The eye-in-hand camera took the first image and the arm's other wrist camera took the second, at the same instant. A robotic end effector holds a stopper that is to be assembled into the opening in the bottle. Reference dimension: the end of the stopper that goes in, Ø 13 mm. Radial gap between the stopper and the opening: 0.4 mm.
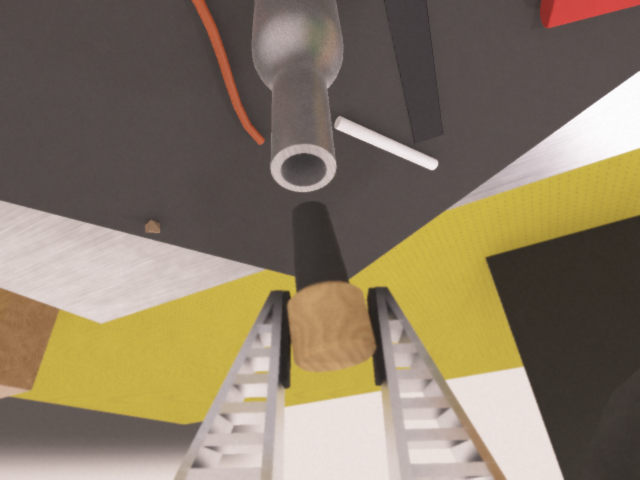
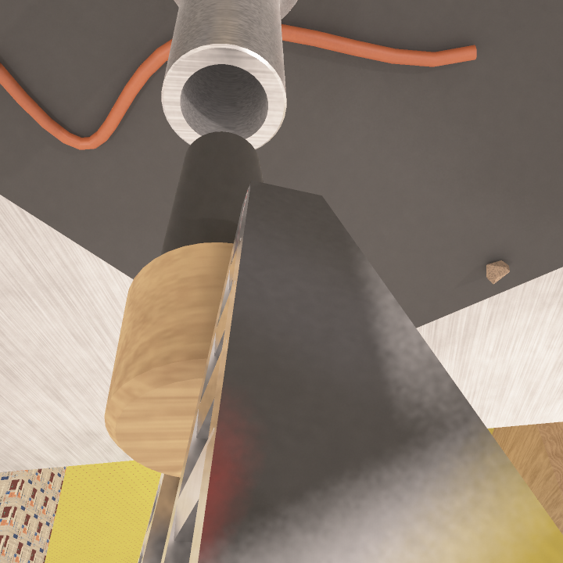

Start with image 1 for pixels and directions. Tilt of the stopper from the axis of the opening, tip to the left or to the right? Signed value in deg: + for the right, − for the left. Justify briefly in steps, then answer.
Tip at [309, 213]
30 mm back along its center line: [327, 313]
If it were straight, that would be at [315, 314]
The difference has a component of 12.4 px to the right
At about 4.3 px/mm, that's 12.4 / 4.3 = 2.9 mm
Its tail end leans asin(2.9 / 30) = 6° that way, so its tip points to the left
Answer: -6
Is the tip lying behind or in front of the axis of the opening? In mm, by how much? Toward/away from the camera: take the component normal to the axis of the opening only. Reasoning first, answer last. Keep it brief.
Image 1: tip at [309, 213], opening at [303, 170]
Image 2: tip at [222, 165], opening at [224, 105]
Let g be the gap along the axis, d the offset away from image 1's camera, and s the offset to the right in image 1
s ≈ 1.0 mm
In image 1 it looks 11.6 mm out along the axis: 0.71 g + 0.71 d = 11.6
In image 2 it looks 0.2 mm across the axis (right is positive): 0.98 d + 0.18 s = 0.2
Solving: g = 16.3 mm, d = 0.0 mm
Answer: 0.0 mm
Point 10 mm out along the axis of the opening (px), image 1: [305, 195]
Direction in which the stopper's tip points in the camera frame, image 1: [-0.15, -0.83, 0.54]
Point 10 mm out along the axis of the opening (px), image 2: [221, 143]
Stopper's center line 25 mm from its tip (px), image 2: [219, 296]
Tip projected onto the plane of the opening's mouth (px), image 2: [226, 100]
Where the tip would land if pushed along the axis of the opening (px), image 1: [307, 170]
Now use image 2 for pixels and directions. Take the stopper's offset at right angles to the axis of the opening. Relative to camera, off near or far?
Near
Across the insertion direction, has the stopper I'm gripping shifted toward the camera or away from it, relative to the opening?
It has shifted toward the camera.
